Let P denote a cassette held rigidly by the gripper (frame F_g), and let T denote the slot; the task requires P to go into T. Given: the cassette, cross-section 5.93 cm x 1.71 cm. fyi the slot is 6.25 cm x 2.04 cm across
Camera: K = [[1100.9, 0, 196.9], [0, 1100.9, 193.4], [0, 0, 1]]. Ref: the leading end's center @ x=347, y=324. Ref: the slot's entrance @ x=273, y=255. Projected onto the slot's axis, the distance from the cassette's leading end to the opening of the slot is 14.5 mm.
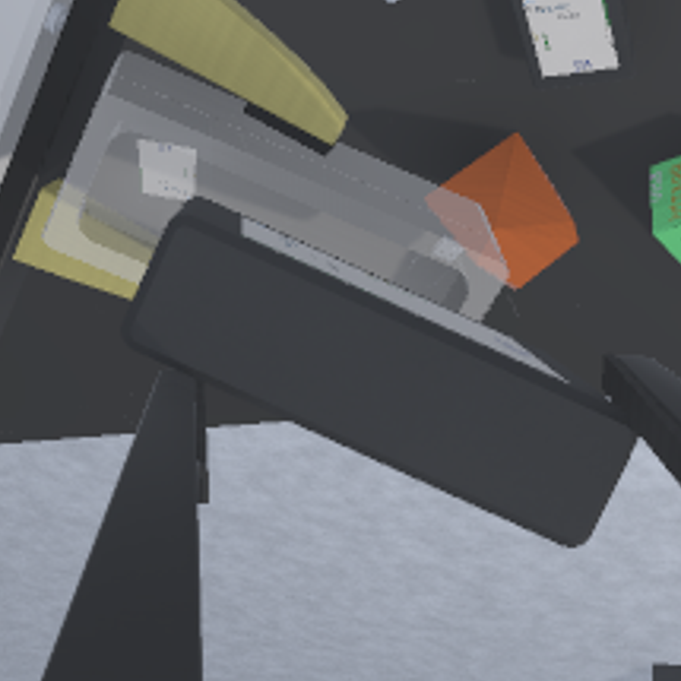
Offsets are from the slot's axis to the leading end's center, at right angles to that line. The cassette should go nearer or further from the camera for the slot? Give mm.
Nearer, 5 mm.
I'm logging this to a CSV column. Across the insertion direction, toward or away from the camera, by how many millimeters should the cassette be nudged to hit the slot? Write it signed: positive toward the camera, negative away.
5
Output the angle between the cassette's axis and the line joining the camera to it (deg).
11
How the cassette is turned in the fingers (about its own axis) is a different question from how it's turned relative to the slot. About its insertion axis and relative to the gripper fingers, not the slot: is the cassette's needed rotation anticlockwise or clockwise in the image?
anticlockwise
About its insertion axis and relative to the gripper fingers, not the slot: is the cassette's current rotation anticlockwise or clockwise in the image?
clockwise
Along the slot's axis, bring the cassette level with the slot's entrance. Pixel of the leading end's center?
x=342, y=279
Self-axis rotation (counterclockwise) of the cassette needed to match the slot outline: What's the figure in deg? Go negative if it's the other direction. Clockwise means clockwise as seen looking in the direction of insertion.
0
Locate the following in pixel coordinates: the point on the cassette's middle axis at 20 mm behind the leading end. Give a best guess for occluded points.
x=362, y=351
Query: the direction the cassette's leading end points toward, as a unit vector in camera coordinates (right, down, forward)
[0.04, -0.06, 1.00]
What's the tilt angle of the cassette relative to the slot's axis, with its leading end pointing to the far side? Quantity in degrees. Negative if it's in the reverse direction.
20
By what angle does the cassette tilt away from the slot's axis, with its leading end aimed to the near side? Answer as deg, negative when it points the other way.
-20
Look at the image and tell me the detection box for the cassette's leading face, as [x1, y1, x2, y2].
[154, 201, 543, 447]
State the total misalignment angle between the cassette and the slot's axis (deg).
20
